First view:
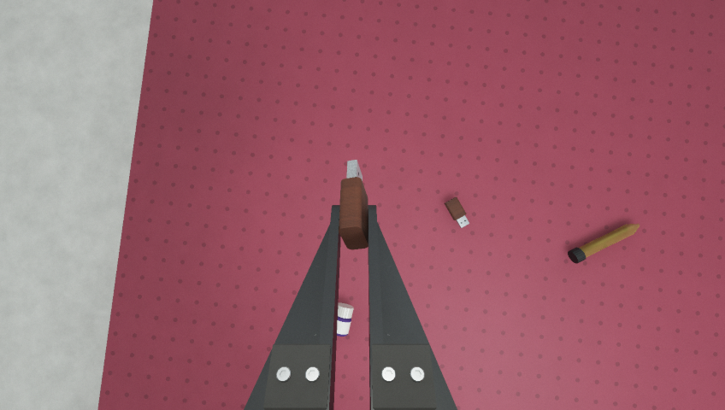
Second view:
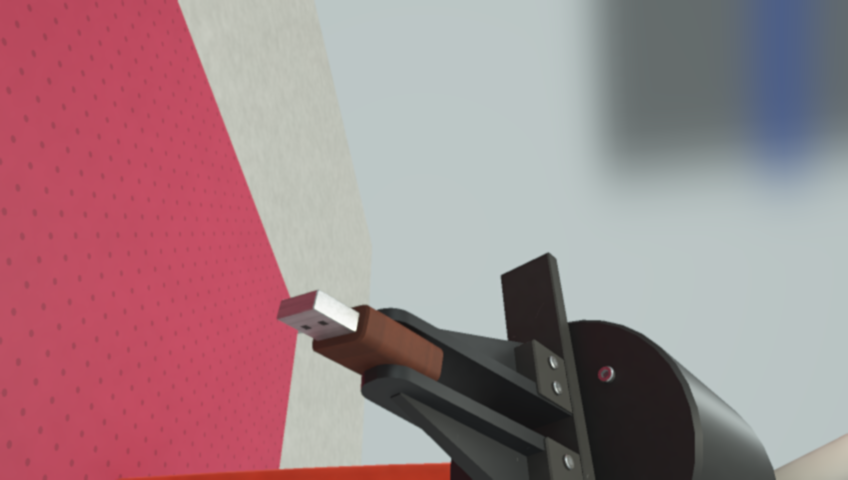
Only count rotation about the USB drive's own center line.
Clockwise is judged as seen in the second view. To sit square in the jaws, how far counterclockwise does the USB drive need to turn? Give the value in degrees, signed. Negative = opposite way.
12
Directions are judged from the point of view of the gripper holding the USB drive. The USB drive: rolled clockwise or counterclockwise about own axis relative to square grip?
Counterclockwise
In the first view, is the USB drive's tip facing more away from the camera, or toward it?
Away
